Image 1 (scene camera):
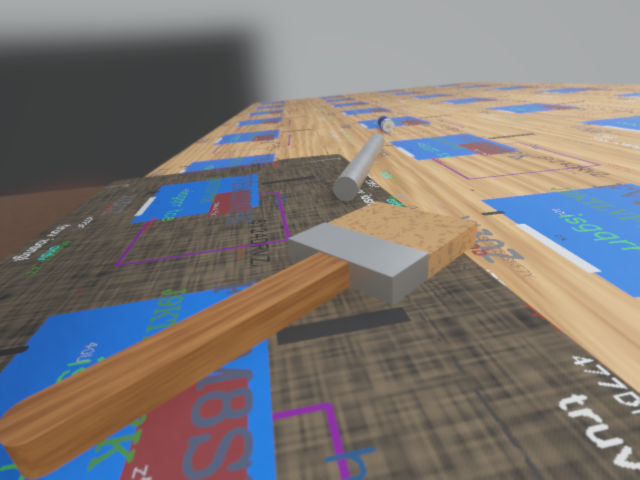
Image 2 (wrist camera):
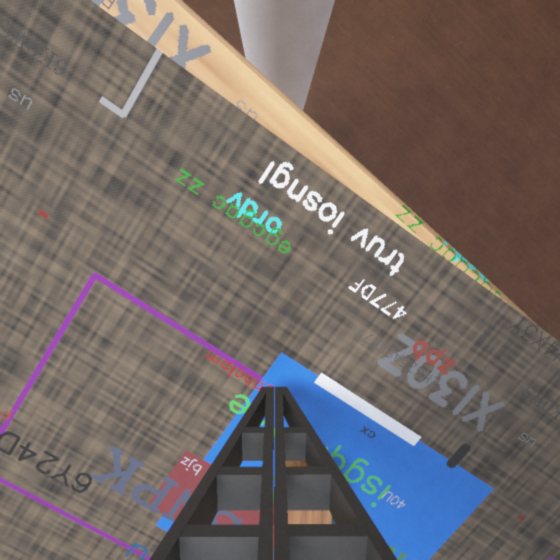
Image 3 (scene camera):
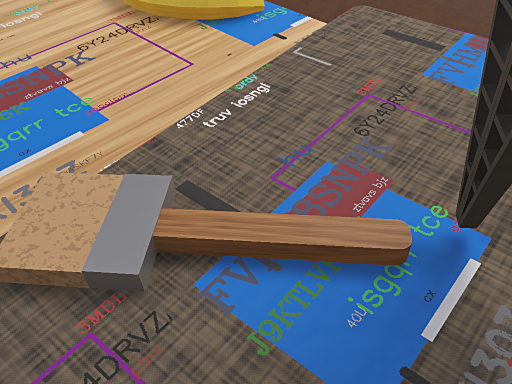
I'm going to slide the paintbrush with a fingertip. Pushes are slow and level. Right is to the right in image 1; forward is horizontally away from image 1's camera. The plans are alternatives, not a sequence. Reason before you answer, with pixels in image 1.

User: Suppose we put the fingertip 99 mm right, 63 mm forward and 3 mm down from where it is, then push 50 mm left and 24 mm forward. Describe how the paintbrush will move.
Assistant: Center of mass: [337, 267]
Path: [346, 339] to [216, 308]
Looking along the push, its line passes 44 mm left of the center of mass.
Pushing on the left turns it clockwise.
Answer: It slides, and turns clockwise by about 20° (seen from above).

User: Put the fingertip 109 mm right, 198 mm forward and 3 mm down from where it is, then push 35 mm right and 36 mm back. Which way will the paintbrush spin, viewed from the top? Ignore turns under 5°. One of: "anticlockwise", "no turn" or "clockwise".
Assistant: Center of mass: [337, 267]
Path: [347, 205] to [412, 220]
Looking along the push, its line passes 67 mm left of the center of mass.
Pushing on the left turns it clockwise.
Answer: clockwise

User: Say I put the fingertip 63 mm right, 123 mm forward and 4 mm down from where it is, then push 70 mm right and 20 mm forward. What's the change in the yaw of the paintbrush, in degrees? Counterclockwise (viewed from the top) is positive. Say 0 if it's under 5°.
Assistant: Center of mass: [337, 267]
Path: [265, 265] to [402, 237]
Looking along the push, its line passes 19 mm left of the center of mass.
Pushing on the left turns it clockwise.
Answer: -19

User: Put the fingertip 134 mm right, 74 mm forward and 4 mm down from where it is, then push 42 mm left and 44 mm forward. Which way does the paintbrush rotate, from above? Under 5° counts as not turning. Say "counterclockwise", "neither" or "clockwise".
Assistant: Center of mass: [337, 267]
Path: [443, 313] to [324, 264]
The line of the push goes through the center of mass.
That leaves almost no lever to turn it.
Answer: neither

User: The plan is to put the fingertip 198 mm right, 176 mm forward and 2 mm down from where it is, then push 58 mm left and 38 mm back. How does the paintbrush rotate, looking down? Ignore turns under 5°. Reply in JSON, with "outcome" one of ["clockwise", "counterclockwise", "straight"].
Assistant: Center of mass: [337, 267]
Path: [498, 204] to [416, 237]
Looking along the push, its line passes 2 mm left of the center of mass.
That leaves almost no lever to turn it.
Answer: {"outcome": "straight"}
